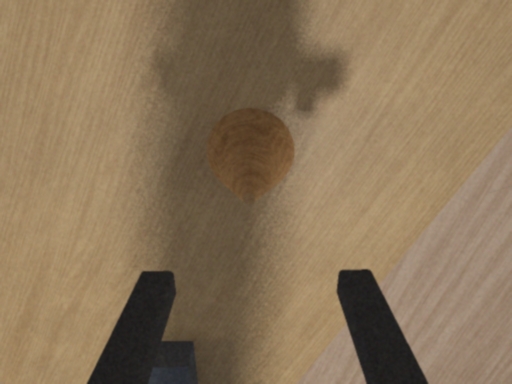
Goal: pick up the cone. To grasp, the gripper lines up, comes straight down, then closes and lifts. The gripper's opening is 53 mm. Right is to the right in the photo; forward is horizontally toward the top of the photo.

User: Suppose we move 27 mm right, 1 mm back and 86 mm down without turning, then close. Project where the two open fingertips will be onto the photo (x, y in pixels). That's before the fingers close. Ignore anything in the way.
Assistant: (255, 183) and (350, 182)

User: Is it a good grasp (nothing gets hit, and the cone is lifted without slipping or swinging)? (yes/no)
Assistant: no

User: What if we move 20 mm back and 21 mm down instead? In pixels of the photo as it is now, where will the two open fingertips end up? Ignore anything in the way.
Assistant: (191, 288) and (320, 287)

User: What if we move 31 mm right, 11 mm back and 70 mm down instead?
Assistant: (264, 213) and (364, 213)

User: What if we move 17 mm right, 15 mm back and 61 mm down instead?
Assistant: (236, 228) and (340, 227)

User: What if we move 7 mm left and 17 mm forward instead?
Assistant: (148, 238) and (319, 237)

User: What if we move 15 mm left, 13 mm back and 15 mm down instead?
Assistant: (149, 284) and (287, 283)

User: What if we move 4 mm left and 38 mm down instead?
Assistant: (184, 224) and (306, 224)

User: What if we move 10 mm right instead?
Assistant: (207, 282) and (368, 280)

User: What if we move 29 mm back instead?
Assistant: (183, 346) and (329, 345)
